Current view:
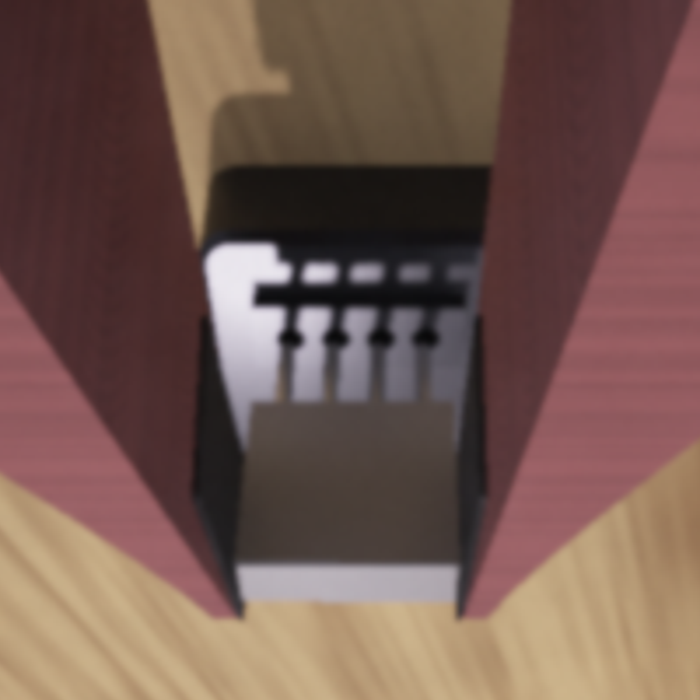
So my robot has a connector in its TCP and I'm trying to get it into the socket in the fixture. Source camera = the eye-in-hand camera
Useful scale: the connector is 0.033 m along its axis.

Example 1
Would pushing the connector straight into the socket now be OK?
Yes. It's lined up and straight, so guide it straight in.
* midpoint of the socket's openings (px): (358, 339)
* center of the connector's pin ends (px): (355, 351)
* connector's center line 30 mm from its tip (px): (348, 562)
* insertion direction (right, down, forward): [0.00, -0.82, 0.58]
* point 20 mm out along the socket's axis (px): (356, 472)
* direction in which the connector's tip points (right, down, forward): [0.01, -0.81, 0.58]
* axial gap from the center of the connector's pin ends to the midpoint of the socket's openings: 1.8 mm
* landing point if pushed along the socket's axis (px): (355, 340)
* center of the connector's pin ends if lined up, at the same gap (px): (358, 350)
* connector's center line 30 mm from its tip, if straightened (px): (350, 564)
